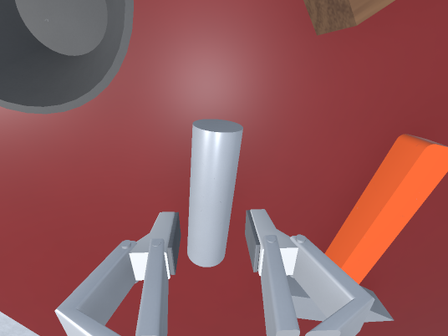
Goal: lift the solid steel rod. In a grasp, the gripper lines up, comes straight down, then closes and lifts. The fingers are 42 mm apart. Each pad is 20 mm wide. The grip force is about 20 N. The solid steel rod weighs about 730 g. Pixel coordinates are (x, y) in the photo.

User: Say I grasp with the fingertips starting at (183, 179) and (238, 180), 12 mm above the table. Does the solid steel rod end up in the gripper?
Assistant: Yes
